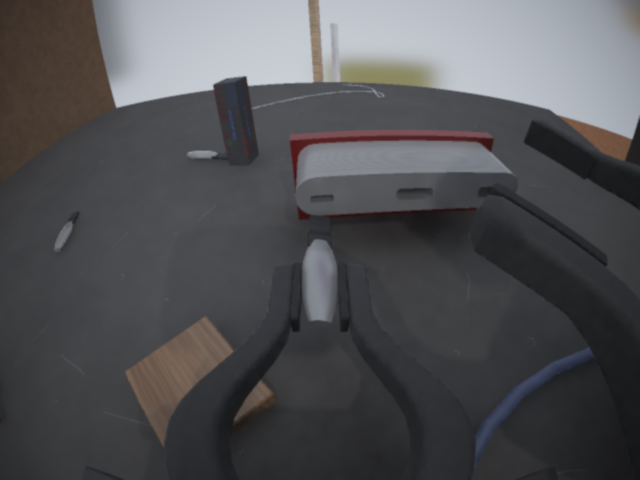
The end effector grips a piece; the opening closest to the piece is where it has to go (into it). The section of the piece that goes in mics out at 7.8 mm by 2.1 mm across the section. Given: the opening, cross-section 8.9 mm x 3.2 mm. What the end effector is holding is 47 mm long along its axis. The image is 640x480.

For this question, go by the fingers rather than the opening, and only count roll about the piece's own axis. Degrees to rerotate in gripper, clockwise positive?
-8.8°
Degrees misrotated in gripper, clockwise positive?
+8.8°
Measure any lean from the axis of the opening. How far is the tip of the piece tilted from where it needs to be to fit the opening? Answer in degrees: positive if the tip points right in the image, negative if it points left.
+2.0°
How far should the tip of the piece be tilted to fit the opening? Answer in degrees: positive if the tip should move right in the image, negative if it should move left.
-2.0°
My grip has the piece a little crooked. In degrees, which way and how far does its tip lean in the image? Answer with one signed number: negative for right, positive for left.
-2.0°
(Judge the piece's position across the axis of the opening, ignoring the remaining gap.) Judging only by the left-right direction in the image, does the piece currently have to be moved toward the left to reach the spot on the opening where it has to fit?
No
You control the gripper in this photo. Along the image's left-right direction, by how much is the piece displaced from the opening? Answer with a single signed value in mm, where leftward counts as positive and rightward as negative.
+1.3 mm
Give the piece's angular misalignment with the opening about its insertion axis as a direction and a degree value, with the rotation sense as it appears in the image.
clockwise 12.0 deg
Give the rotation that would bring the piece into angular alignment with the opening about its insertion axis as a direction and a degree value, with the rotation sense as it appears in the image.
anticlockwise 12.0 deg
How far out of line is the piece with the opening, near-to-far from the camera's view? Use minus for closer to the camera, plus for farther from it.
+4.6 mm
